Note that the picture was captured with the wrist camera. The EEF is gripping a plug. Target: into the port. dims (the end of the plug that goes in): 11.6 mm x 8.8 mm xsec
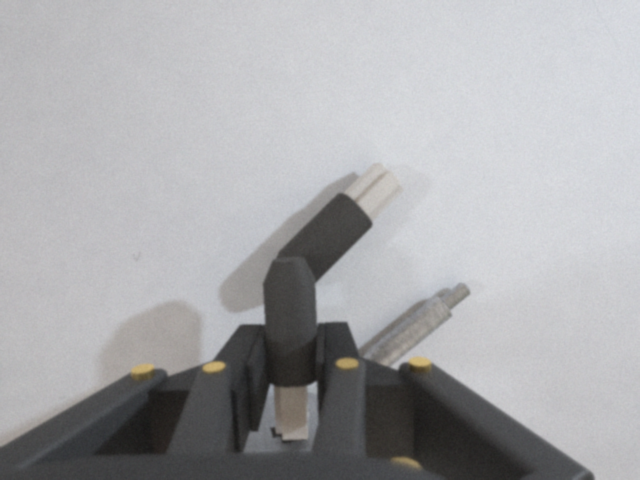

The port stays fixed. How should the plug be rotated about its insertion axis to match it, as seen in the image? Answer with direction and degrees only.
counterclockwise 15 degrees
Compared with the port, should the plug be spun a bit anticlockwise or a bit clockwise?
anticlockwise
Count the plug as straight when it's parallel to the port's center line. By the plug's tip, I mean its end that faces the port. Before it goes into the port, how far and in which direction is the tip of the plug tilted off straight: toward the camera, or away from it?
4° toward the camera
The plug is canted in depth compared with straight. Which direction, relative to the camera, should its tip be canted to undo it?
Away from the camera
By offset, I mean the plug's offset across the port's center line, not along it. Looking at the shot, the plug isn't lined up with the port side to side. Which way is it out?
Right
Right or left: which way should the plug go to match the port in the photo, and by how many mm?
Left, 2 mm
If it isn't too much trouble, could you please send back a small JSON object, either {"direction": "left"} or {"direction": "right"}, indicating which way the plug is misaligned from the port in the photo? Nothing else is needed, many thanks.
{"direction": "right"}
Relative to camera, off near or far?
Near
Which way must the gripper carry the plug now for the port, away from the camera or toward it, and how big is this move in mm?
Away from the camera, 3 mm.
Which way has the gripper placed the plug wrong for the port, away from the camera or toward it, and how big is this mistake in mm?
Toward the camera, 3 mm.
